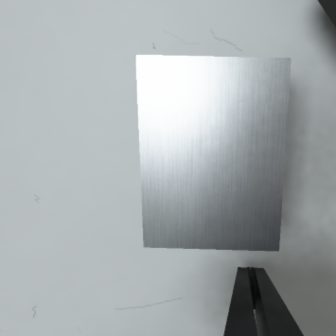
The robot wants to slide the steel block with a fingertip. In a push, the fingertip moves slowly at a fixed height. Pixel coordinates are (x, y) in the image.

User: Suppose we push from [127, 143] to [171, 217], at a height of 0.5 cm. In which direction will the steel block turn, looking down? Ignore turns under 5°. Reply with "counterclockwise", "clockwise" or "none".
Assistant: counterclockwise
